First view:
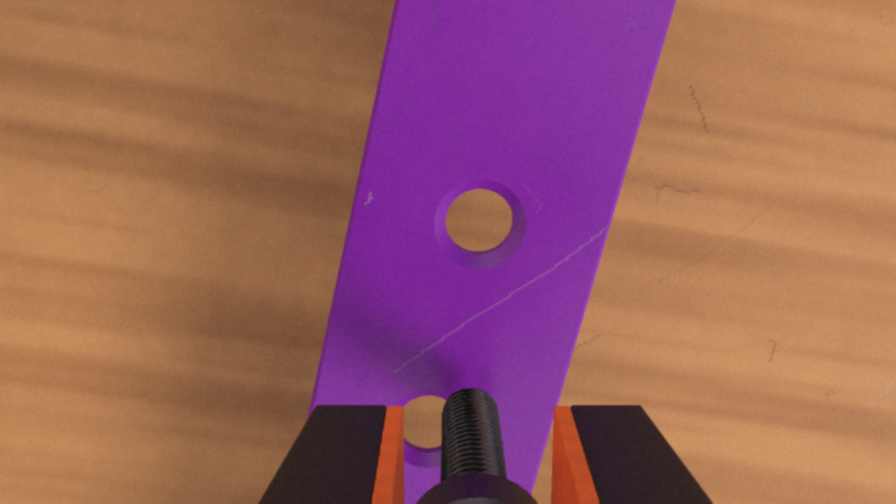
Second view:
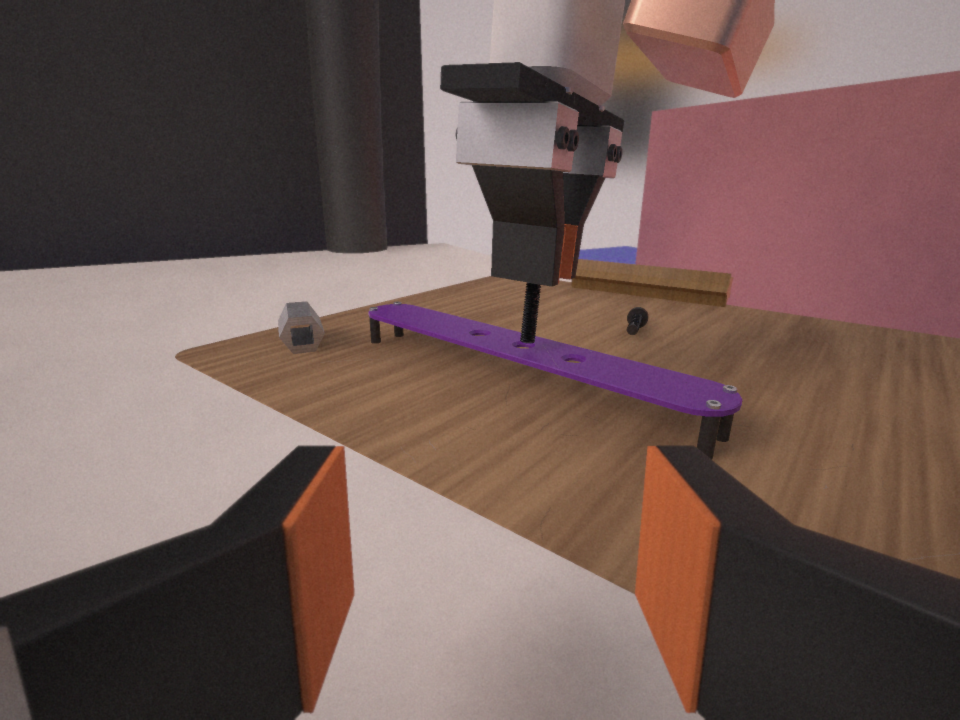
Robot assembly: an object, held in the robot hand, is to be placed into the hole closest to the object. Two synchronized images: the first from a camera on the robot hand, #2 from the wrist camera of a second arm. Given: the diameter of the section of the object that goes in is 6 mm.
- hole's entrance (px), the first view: [428, 429]
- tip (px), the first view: [470, 413]
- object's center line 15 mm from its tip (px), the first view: [473, 482]
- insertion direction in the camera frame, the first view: [-0.04, -0.29, 0.96]
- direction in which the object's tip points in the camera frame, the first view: [0.00, -0.24, 0.97]
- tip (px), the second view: [527, 341]
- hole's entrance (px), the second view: [523, 344]
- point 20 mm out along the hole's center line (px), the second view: [525, 295]
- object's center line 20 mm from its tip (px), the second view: [532, 290]
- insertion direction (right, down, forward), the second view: [0.00, 0.94, 0.35]
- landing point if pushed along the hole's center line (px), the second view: [527, 349]
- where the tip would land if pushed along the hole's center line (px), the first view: [468, 399]

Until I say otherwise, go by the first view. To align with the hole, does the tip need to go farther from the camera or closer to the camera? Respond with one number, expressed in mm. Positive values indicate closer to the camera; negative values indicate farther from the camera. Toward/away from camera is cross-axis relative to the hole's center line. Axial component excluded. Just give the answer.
-3.2

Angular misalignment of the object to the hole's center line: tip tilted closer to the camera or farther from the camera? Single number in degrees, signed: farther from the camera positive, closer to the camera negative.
3

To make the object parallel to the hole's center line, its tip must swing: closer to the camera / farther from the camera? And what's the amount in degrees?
closer, 3°

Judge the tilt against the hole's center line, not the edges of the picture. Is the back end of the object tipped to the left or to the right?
left

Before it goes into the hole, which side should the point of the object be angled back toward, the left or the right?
It should be angled back toward the left.

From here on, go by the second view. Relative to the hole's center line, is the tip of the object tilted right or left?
left

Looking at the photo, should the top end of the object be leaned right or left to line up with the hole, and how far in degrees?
Left, 4°
